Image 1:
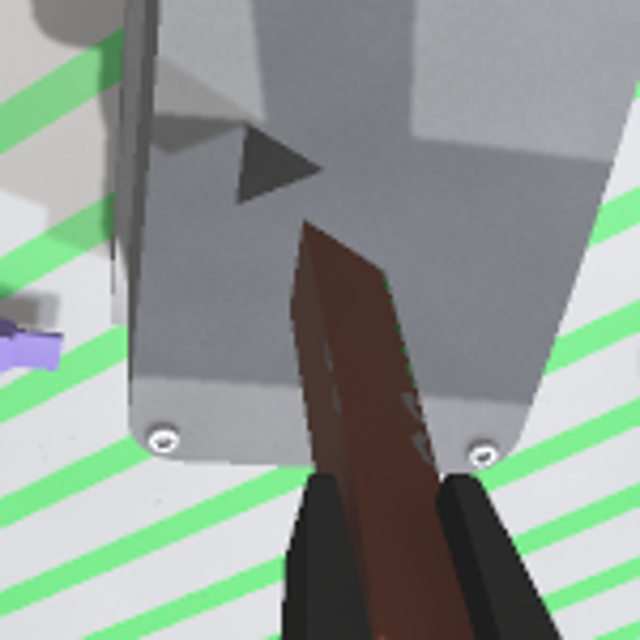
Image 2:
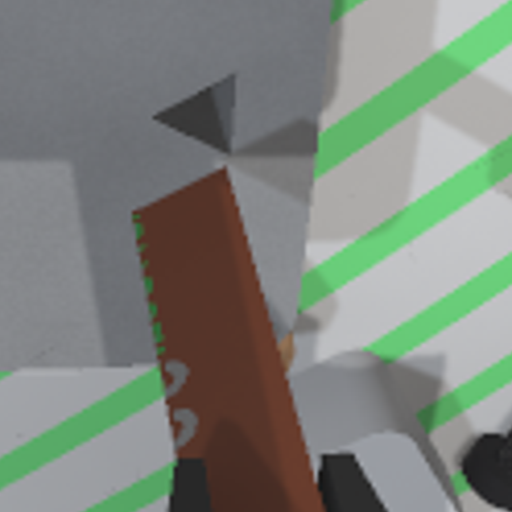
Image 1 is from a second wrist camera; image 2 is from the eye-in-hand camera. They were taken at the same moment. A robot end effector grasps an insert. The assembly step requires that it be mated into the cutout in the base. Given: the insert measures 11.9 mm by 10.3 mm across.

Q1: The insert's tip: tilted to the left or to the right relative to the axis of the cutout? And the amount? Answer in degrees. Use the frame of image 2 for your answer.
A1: 0°
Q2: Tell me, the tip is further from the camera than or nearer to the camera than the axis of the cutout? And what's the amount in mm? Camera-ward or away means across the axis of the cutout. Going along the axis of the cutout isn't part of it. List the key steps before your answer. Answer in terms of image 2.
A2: Image 2: tip at (191, 207), cutout at (205, 115)
Image 1: tip at (325, 265), cutout at (269, 166)
Let g be the gap along the axis, d the offset away from image 2's camera, and s the offset to the right in image 2
s ≈ -4.4 mm
In image 2 it looks 9.5 mm out along the axis: 0.53 g + 0.85 d + 0.02 s = 9.5
In image 1 it looks 12.0 mm out along the axis: 0.54 g - 0.84 d = 12.0
Solving: g = 20.2 mm, d = -1.3 mm
=> 1.3 mm nearer
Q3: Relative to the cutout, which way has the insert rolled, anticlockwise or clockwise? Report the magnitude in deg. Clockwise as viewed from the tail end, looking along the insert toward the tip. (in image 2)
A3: 0°
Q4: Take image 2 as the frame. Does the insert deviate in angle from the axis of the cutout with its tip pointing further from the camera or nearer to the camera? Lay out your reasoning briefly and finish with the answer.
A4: If it were straight, the insert would be seen about 36° from end-on
It's seen about 41° from end-on
Its tail end leans 41 - 36 = 5° further from the camera, so its tip points nearer to the camera
=> Nearer
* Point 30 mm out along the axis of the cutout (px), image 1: (295, 317)
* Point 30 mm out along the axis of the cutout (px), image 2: (247, 258)
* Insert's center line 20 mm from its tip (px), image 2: (222, 333)
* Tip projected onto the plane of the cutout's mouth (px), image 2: (170, 116)
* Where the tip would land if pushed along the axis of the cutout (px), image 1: (305, 169)
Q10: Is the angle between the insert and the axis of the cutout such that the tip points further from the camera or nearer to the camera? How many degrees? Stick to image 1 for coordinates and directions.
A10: 5° further
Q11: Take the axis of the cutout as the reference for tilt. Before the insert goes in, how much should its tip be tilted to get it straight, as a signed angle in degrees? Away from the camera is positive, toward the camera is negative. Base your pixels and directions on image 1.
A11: -5°
